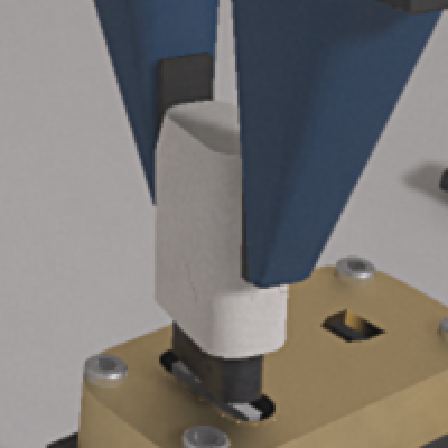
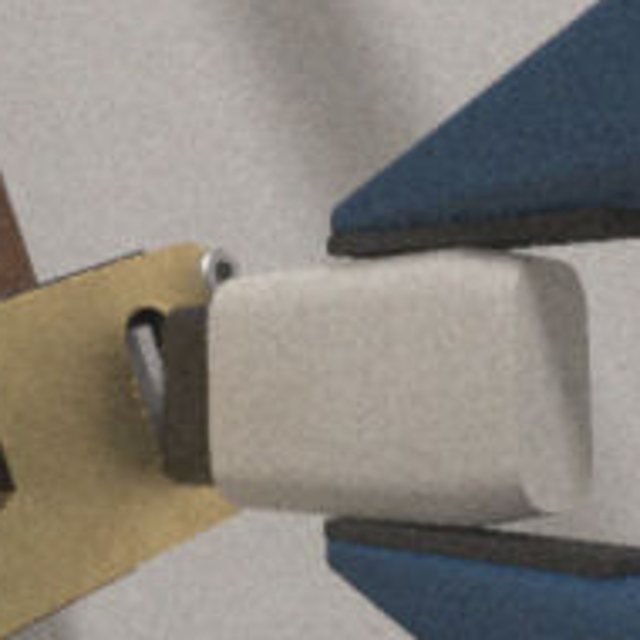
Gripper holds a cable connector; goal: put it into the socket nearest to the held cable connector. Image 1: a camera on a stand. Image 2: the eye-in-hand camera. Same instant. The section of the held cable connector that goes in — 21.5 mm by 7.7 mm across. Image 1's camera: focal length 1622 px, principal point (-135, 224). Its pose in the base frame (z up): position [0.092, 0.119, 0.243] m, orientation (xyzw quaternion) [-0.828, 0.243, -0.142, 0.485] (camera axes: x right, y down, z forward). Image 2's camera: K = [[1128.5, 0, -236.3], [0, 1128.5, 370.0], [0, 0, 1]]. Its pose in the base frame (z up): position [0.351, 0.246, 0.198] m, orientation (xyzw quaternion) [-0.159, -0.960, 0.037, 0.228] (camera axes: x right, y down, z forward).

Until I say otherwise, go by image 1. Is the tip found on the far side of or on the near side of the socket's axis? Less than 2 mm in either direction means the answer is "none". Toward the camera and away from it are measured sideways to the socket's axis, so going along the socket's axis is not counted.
none
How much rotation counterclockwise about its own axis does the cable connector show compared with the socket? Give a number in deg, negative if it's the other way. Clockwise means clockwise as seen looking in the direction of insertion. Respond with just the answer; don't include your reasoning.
-18
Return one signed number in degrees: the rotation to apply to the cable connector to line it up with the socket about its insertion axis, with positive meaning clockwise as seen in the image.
-18
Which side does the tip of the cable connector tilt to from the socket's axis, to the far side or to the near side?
Near side
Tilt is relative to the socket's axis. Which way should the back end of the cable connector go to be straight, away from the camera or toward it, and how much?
Toward the camera, 4 degrees.
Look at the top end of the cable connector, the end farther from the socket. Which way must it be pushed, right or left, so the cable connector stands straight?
Right
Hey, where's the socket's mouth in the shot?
(216, 383)
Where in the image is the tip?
(215, 371)
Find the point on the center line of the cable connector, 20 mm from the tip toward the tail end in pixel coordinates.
(219, 254)
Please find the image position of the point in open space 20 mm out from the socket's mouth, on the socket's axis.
(230, 273)
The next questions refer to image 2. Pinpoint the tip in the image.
(185, 394)
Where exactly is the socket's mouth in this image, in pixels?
(169, 394)
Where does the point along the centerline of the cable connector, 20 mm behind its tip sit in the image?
(338, 390)
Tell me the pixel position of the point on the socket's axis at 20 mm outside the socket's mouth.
(313, 370)
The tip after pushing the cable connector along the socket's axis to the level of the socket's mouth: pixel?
(171, 396)
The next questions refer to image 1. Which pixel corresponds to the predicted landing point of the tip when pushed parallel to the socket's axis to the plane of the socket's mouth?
(214, 382)
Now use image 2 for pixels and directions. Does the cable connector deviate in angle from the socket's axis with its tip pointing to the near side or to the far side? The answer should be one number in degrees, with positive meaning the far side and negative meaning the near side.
-1
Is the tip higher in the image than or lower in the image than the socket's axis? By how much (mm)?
0.3 mm lower
